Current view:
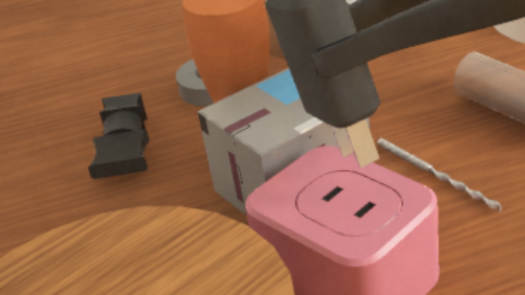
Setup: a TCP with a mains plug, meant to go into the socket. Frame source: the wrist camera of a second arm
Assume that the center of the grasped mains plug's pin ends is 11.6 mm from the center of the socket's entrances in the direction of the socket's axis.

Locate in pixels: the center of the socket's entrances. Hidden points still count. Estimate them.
(348, 201)

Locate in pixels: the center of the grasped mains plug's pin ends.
(360, 158)

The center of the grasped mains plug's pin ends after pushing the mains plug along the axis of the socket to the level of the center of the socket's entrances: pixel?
(363, 188)

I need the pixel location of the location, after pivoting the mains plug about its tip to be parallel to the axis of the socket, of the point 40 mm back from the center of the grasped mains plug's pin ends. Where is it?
(350, 38)

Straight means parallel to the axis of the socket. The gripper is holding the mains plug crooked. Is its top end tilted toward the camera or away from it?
away

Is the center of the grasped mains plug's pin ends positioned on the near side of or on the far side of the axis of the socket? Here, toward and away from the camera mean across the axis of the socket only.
Far side

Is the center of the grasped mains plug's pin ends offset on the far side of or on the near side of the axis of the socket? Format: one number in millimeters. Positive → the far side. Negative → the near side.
5.3

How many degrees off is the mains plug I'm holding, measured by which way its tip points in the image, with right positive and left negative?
14°

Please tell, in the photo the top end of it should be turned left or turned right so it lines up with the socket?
right

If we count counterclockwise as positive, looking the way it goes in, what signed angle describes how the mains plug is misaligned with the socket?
-22°

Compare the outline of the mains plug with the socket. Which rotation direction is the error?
Clockwise

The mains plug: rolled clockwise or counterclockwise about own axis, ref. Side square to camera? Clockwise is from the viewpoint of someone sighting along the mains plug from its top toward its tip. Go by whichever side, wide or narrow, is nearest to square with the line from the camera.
Counterclockwise

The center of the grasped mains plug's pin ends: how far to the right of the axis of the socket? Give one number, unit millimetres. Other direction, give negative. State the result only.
4.7

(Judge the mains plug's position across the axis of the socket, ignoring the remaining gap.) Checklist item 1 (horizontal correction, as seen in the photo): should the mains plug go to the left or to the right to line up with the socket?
Left

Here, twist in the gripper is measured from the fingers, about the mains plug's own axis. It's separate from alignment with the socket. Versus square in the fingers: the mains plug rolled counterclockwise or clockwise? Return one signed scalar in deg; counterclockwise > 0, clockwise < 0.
5
